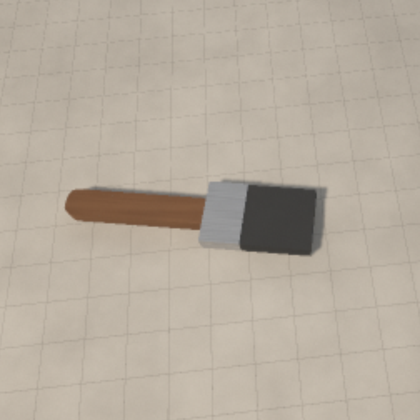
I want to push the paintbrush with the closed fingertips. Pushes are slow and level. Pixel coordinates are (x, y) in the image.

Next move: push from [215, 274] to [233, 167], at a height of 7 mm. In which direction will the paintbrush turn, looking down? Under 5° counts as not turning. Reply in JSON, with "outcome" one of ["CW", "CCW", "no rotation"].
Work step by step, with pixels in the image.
In the image, it goes mostly up.
The center of mass is at [210, 214].
The push's line passes right of the center of mass.
Pushing up, right of the center of mass, turns it counterclockwise.
Answer: {"outcome": "CCW"}
